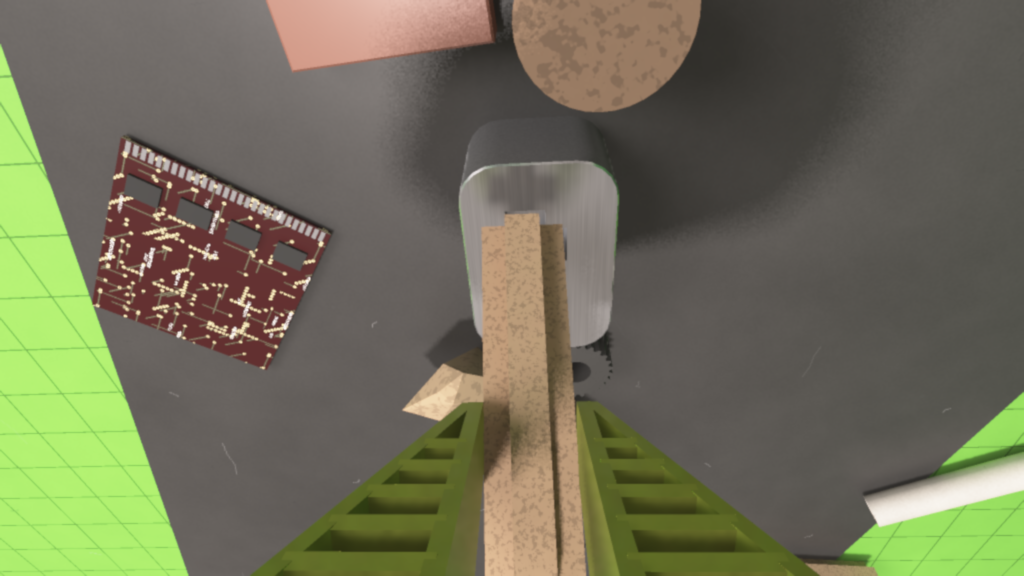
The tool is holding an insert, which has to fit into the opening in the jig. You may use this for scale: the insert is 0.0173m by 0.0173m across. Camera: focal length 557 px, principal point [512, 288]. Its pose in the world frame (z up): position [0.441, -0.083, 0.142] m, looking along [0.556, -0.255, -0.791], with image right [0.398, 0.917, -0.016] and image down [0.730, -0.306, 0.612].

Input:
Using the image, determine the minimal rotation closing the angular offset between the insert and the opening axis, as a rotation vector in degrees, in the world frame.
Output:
[-10, -30, 0]
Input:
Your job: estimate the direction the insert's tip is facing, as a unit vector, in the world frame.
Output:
[-0.50, 0.17, -0.85]
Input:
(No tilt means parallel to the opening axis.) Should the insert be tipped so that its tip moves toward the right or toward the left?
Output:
Its tip should move toward the right.
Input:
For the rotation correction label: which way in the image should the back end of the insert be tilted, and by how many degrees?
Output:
Left, 2°
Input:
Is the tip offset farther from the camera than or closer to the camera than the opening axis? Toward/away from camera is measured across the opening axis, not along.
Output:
Closer
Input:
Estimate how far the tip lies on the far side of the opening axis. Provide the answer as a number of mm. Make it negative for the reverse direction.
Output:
-10.2
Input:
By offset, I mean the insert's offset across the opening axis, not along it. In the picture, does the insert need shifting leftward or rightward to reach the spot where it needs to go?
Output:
It needs shifting rightward.
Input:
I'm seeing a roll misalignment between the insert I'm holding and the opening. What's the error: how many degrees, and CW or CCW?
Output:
2° CW
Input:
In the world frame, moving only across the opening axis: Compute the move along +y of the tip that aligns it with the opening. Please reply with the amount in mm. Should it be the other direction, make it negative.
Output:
-3.0
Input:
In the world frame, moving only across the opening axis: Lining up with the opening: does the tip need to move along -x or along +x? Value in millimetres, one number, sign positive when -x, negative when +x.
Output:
-9.8
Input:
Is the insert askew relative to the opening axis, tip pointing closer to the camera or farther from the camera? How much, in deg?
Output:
32° closer
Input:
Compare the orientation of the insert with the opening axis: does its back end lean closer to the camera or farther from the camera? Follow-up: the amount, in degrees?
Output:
32° farther
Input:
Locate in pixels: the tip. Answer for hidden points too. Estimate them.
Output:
[522, 232]
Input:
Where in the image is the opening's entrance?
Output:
[526, 245]
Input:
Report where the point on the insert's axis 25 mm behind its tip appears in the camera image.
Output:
[526, 343]
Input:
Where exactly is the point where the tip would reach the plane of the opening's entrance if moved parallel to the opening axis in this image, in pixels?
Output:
[522, 209]
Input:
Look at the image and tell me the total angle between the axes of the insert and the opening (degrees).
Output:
32
